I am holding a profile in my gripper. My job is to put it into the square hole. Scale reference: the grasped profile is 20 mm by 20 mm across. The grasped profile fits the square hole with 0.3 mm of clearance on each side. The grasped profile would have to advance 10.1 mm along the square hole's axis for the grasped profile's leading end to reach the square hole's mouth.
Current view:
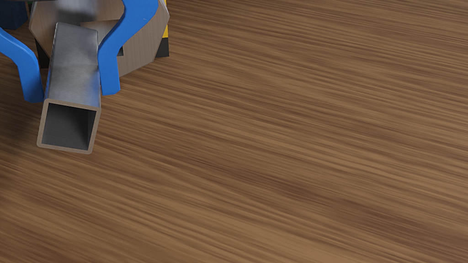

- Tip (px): (74, 44)
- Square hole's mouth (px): (101, 39)
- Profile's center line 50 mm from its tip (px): (71, 84)
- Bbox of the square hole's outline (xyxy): [78, 19, 123, 59]
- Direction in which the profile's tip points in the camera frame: [-0.21, -0.46, 0.86]
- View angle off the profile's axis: 20°
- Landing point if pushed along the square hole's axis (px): (74, 36)
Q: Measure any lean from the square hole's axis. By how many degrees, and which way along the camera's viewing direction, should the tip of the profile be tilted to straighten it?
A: 5° toward the camera
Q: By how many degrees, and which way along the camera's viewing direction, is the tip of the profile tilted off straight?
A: 5° away from the camera
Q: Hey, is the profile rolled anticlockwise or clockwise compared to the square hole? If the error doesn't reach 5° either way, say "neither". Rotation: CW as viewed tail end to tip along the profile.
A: Clockwise
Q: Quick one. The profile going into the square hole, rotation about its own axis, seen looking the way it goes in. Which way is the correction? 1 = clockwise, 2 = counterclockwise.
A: 2
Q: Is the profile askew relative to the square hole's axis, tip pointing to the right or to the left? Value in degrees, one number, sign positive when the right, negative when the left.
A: 1
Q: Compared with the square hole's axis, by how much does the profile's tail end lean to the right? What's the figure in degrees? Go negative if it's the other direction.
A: -1
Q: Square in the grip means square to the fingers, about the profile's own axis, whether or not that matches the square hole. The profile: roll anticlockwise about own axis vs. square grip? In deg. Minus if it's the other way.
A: -18
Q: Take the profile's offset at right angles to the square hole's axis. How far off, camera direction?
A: 2 mm too close to the camera.
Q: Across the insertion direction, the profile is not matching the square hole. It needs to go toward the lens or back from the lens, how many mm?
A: Back from the lens, 2 mm.
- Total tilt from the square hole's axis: 5°
